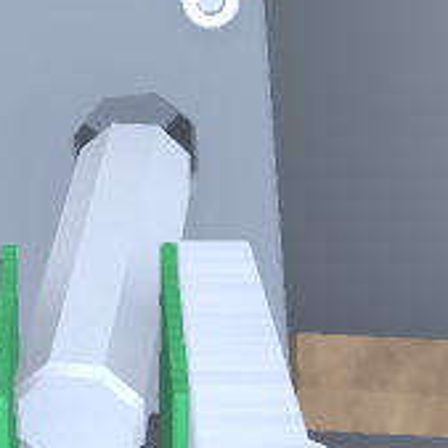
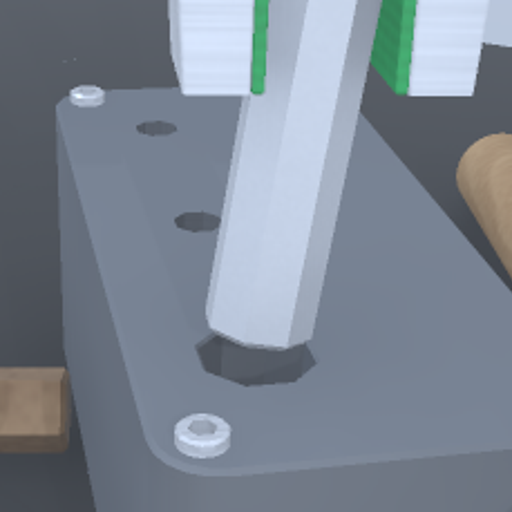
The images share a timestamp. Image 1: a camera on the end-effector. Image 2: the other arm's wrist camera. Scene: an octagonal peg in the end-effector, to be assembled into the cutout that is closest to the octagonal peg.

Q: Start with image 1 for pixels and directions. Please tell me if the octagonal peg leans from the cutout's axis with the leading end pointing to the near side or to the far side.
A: near side
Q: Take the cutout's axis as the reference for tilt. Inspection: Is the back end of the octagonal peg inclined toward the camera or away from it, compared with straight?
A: The back end is inclined 7° away from the camera.
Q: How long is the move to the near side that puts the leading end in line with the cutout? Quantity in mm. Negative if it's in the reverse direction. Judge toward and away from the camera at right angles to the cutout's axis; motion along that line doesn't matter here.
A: 0.7
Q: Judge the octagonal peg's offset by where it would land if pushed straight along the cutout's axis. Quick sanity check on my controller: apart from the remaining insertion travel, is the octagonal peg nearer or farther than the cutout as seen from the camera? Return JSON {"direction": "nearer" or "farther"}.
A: {"direction": "farther"}
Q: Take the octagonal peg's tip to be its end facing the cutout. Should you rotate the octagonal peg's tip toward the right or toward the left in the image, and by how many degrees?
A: Toward the left, 9°
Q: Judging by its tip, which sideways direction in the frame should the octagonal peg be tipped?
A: Left
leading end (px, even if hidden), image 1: [136, 168]
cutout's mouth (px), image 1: [134, 153]
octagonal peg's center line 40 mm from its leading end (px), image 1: [83, 393]
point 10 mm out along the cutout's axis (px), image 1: [138, 190]
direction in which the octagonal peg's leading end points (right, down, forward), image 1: [0.17, -0.57, 0.80]
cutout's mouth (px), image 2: [256, 353]
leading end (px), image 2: [256, 331]
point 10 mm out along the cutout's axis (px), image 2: [260, 274]
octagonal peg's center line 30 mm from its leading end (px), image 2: [307, 67]
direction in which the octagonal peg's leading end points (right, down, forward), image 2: [-0.17, 0.92, 0.36]
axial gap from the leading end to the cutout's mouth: 2.4 mm
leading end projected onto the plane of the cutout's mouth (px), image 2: [255, 350]
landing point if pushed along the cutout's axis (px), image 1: [135, 159]
